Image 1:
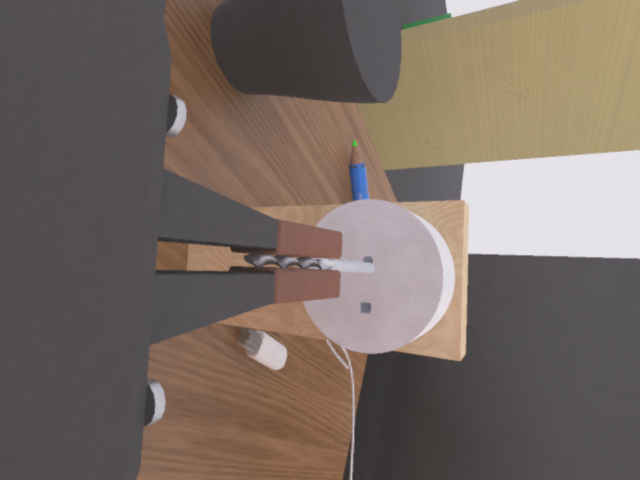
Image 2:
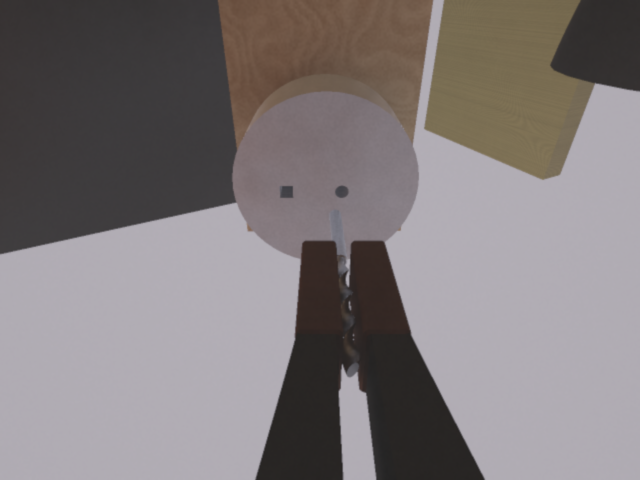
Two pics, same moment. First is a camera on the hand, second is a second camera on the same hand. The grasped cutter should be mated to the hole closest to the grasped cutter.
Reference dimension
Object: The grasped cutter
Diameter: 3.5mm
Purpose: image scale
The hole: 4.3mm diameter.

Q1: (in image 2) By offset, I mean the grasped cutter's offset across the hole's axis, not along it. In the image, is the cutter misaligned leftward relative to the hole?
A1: Yes
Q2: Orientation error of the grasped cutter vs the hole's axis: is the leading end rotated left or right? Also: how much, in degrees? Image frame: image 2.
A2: left, 1.1°
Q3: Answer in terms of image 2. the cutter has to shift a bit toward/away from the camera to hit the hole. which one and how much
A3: toward, 3.7 mm
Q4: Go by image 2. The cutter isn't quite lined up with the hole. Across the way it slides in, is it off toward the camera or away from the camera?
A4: away
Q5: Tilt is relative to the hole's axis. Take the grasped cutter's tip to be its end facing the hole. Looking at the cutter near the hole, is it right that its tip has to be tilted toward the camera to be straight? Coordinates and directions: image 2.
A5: Yes
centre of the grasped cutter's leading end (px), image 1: (370, 267)
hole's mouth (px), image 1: (367, 261)
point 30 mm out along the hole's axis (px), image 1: (331, 258)
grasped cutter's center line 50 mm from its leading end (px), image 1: (277, 261)
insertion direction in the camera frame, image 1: [0.47, 0.08, 0.88]
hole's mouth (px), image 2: (341, 191)
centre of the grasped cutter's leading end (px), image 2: (335, 214)
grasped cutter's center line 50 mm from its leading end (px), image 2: (348, 329)
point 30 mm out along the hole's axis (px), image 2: (348, 247)
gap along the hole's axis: 7.1 mm
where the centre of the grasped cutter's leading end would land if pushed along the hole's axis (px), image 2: (334, 203)
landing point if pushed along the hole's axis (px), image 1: (377, 268)
